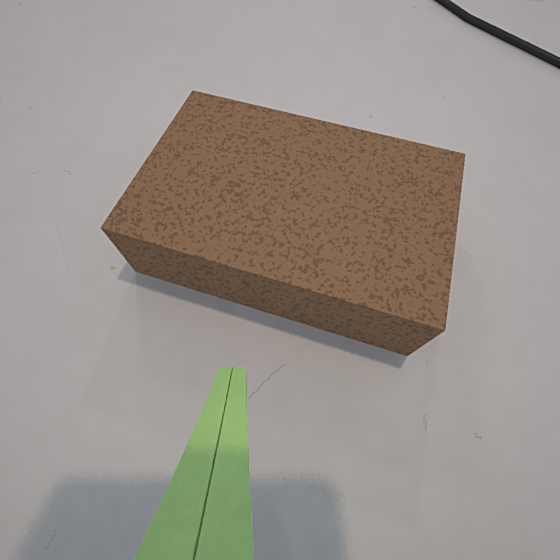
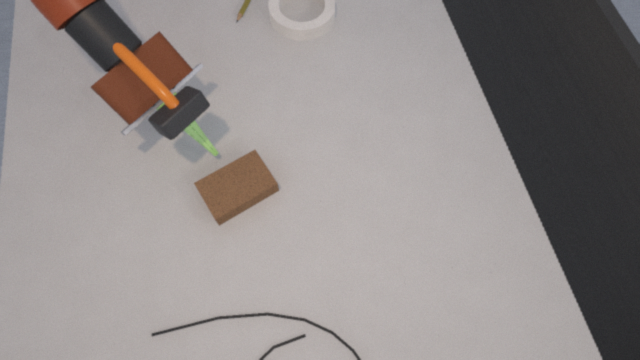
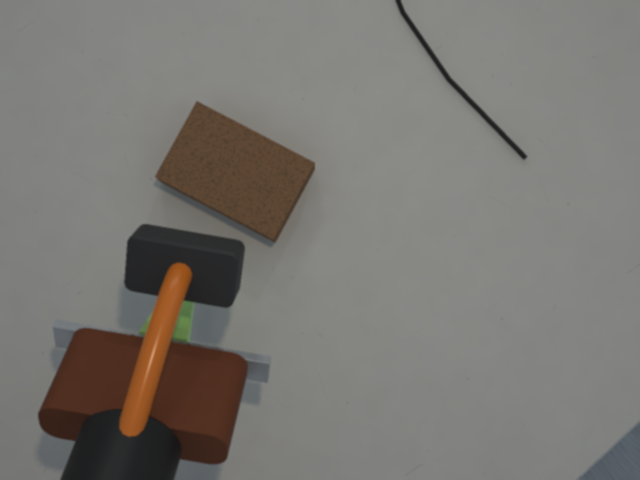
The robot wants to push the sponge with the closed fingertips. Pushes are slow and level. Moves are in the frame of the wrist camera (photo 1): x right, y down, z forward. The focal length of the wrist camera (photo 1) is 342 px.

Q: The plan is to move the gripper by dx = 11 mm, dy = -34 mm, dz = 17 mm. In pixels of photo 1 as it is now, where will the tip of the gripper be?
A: (279, 244)

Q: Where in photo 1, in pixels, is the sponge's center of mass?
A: (293, 215)

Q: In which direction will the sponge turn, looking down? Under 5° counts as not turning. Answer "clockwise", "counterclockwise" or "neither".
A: neither
